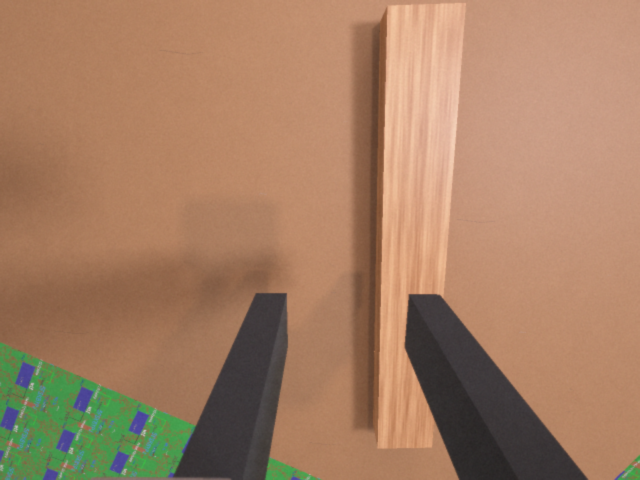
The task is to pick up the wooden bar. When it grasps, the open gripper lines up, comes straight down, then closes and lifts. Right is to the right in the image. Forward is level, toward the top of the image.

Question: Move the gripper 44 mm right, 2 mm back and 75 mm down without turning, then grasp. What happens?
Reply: It's held firmly, and lifts cleanly.
